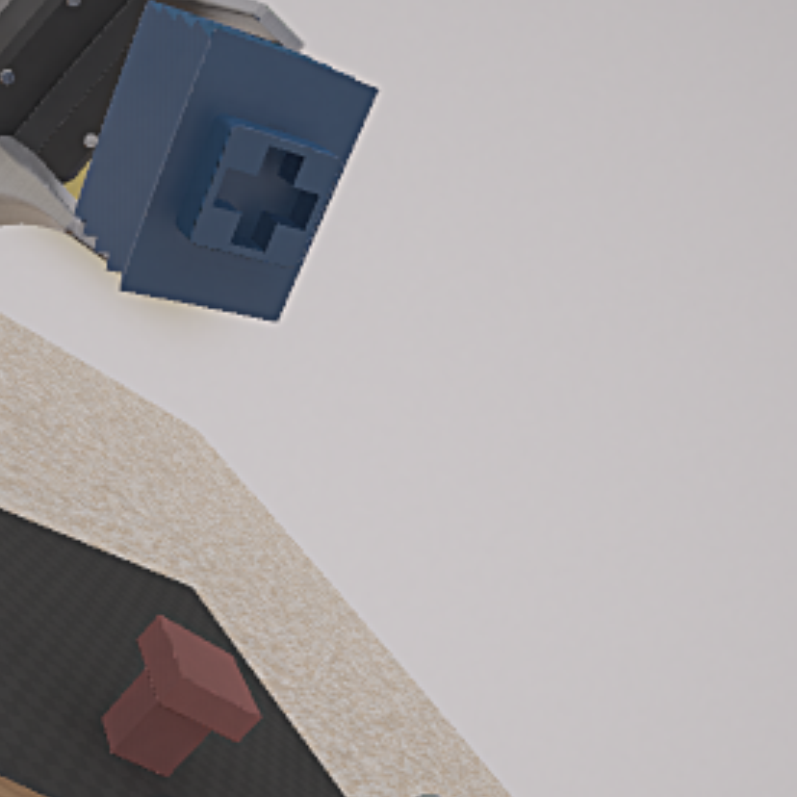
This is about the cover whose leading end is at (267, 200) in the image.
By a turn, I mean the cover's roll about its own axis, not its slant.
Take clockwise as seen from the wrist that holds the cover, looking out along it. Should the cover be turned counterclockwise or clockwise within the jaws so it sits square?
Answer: counterclockwise

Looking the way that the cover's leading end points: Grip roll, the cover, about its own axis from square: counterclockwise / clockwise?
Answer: clockwise
